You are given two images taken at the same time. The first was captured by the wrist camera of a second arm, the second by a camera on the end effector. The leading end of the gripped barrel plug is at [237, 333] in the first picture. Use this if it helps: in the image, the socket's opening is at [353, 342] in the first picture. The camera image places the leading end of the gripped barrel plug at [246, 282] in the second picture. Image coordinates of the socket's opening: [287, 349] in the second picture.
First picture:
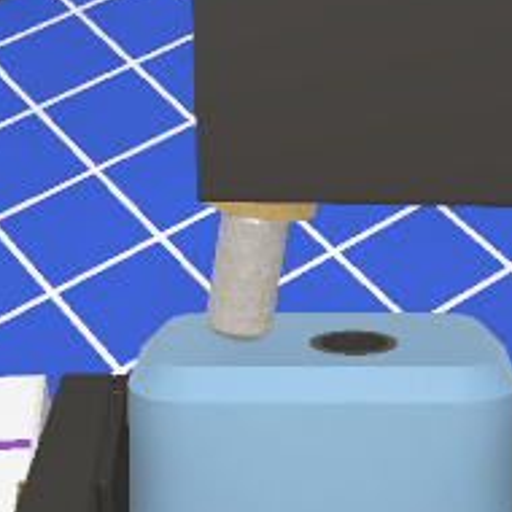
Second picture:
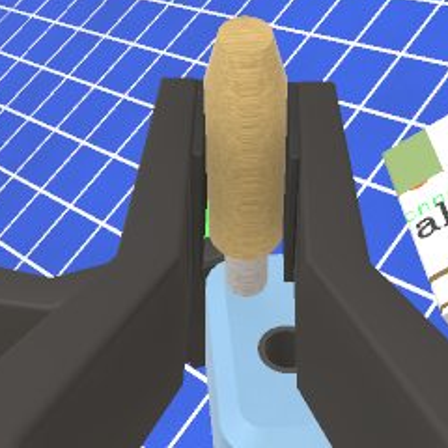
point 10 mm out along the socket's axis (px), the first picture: [353, 227]
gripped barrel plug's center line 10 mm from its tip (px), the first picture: [255, 216]
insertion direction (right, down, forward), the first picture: [0.00, 0.99, 0.12]
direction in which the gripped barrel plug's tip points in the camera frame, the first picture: [-0.16, 0.97, 0.16]
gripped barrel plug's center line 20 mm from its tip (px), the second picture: [245, 180]
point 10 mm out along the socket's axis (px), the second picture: [290, 289]
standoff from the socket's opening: 2.0 mm
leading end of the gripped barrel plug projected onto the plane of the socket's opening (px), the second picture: [246, 293]
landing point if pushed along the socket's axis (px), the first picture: [237, 356]
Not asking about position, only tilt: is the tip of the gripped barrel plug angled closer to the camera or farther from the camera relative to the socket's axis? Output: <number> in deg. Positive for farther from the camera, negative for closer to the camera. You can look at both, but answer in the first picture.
3
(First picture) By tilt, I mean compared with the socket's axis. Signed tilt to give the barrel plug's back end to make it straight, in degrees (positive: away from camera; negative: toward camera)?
+3°
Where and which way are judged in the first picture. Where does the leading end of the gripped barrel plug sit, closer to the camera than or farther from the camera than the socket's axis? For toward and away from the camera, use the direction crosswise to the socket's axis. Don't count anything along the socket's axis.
closer
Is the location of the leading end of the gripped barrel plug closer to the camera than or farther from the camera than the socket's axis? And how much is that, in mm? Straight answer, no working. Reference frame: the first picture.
4.0 mm closer
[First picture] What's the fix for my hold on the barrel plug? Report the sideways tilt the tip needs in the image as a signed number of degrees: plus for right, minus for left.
9°
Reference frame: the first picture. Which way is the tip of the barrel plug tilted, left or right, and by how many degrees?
Left, 9 degrees
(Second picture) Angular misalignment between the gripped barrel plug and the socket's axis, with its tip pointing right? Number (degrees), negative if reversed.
1
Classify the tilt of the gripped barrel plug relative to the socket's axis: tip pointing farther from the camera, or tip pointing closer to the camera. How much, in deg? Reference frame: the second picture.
9° farther
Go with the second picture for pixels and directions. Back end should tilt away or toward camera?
away
